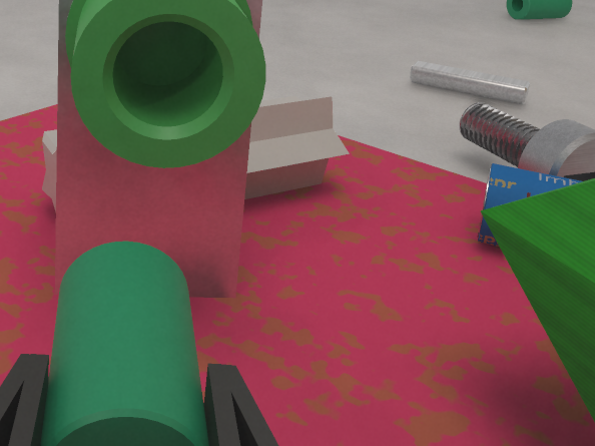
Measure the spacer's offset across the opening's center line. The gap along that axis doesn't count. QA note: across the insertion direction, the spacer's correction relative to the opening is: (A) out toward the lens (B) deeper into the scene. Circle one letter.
A
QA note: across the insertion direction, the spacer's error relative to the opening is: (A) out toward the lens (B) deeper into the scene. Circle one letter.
B
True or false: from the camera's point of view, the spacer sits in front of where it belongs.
False
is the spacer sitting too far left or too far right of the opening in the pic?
too far left
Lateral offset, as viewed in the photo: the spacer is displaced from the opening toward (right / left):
Left
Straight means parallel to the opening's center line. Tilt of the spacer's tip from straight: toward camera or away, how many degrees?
Toward, 2°
